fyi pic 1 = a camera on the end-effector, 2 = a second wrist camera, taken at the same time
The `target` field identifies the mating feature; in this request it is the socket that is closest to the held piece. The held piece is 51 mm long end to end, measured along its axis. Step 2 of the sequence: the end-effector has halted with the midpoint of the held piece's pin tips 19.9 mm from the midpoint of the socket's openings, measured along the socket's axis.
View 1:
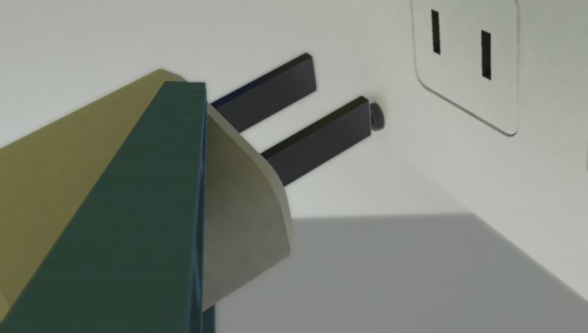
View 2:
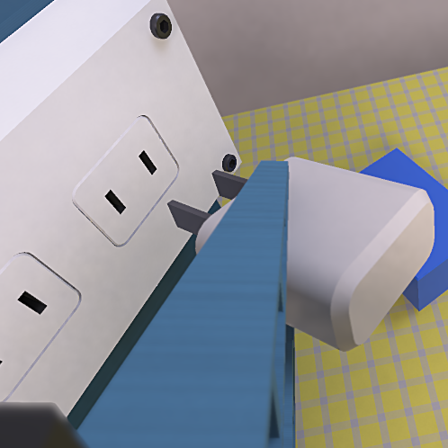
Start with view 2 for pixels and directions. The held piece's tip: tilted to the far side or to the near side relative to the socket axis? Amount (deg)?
Far side, 11°
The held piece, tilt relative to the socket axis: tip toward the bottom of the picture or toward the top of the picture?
Up
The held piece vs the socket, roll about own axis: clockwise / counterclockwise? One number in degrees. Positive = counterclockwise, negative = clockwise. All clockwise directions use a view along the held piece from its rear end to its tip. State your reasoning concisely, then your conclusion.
Across its tip, its midline runs from (171, 214) to (219, 180)
Matched to the socket, that would run from (174, 221) to (216, 174)
So it's rolled about 15° clockwise
Answer: -15
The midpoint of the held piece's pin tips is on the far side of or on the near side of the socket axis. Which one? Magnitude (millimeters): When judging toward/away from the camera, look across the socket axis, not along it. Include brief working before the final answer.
View 2: tip at (196, 197), socket at (132, 182)
View 1: tip at (340, 91), socket at (459, 43)
Let g be the gap along the axis, d the offset away from view 2's camera, and s the offset downward in view 2
s ≈ -0.6 mm
In view 2 it looks 13.3 mm out along the axis: 0.72 g + 0.69 d = 13.3
In view 1 it looks 1.6 mm across the axis (down is positive): -1.0 d - 0.07 s = 1.6
Solving: g = 20.0 mm, d = -1.6 mm
Answer: Near side, 1.6 mm
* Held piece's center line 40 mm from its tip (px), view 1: (78, 239)
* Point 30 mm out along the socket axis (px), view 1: (270, 100)
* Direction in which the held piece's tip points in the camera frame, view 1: [0.82, -0.48, 0.32]
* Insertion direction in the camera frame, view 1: [0.91, -0.30, 0.28]
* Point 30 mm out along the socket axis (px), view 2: (237, 211)
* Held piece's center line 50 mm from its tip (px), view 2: (390, 267)
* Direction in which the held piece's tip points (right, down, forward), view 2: [-0.82, -0.26, 0.52]
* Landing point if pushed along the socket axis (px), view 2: (128, 178)
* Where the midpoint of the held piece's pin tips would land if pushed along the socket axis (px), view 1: (461, 54)
